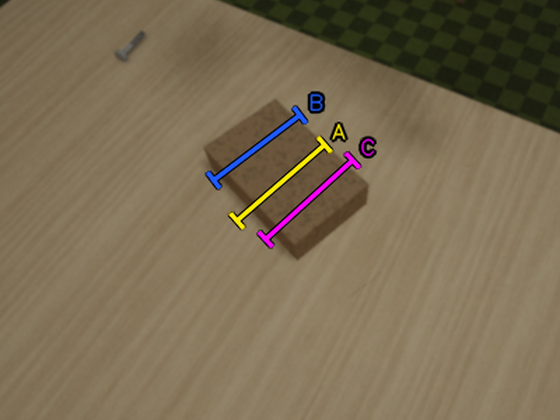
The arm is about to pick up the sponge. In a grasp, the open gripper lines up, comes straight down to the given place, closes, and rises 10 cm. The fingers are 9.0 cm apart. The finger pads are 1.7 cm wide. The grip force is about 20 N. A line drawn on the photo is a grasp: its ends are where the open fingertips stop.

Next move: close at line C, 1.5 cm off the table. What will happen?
It's held firmly, and lifts cleanly.
